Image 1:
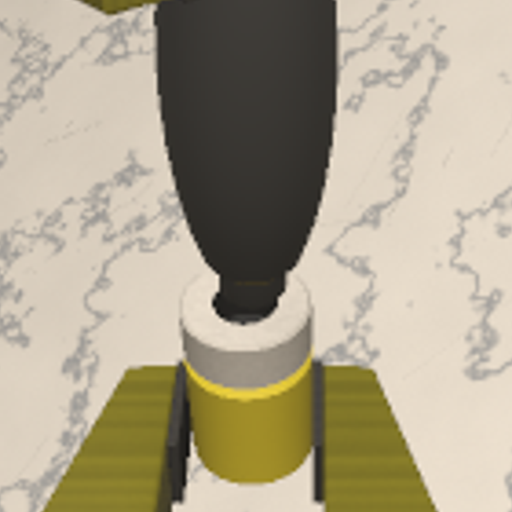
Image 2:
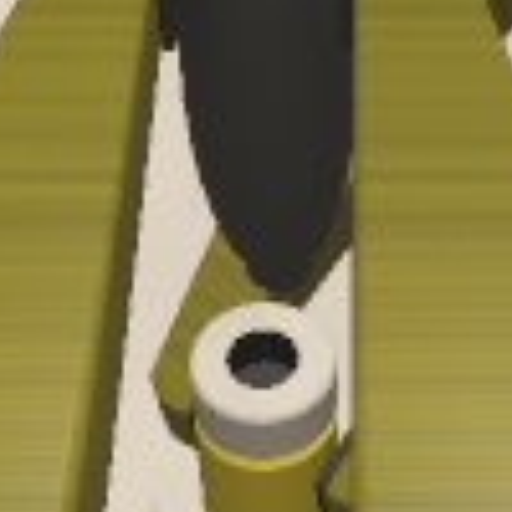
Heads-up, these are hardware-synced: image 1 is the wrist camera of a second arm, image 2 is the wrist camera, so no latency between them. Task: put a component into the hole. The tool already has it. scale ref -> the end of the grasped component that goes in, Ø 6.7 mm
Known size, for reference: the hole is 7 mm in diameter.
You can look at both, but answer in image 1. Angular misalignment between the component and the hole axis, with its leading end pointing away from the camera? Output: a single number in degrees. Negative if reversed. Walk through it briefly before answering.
If it were straight, the component would be seen about 48° from end-on
It's seen about 46° from end-on
Its back end leans 48 - 46 = 2° toward the camera, so its leading end points away from the camera
Final answer: 2
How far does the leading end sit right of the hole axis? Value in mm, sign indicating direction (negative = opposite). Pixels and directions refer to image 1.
0.9
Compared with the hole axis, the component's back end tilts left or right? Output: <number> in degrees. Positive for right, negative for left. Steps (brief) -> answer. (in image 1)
Leading end at (253, 285)
20 mm back along its center line: (248, 122)
If it were straight, that would be at (243, 118)
The difference has a component of 5.1 px right
At about 11.33 px/mm, that's 5.1 / 11.33 = 0.5 mm
Its back end leans asin(0.5 / 20) = 1° that way, so its leading end points left
Final answer: 1
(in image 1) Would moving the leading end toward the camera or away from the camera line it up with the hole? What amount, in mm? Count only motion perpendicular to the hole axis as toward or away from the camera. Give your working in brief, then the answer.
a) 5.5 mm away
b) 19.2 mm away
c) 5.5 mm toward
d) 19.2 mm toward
Image 1: leading end at (253, 285), hole at (245, 301)
Image 2: leading end at (279, 266), hole at (262, 358)
Let g be the gap along the axis, d the offset away from image 1's camera, and s the offset to the right in image 1
s ≈ 0.9 mm
In image 1 it looks 1.5 mm out along the axis: 0.73 g + 0.68 d = 1.5
In image 2 it looks 8.4 mm out along the axis: 0.61 g - 0.67 d + 0.43 s = 8.4
Solving: g = 7.1 mm, d = -5.5 mm
Final answer: a
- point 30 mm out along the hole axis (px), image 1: (229, 57)
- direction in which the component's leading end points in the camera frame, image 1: [-0.04, 0.67, 0.75]
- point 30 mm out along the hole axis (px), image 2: (249, 139)
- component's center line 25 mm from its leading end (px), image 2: (269, 71)
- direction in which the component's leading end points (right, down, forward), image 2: [0.02, 0.80, 0.60]
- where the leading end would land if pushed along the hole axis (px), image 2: (282, 315)
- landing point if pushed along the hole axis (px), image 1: (256, 337)
